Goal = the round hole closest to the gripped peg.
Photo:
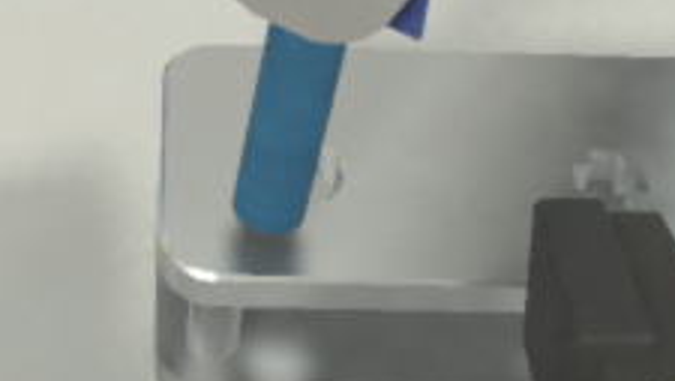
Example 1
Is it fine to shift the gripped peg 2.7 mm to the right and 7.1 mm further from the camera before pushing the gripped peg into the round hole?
Not yet. Tilt the gripped peg's rear end 4.4 degrees to the left and 7.3 degrees nearer to the camera, pivoting on its bottom. Then make that move, and slide it straight in.
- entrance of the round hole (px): (303, 170)
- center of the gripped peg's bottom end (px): (268, 208)
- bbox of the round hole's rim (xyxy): [264, 141, 342, 199]
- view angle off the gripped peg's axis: 47.9 degrees
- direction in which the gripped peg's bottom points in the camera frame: [-0.15, 0.70, 0.70]
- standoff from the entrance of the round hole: 2.4 mm
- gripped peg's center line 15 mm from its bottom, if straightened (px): (282, 91)
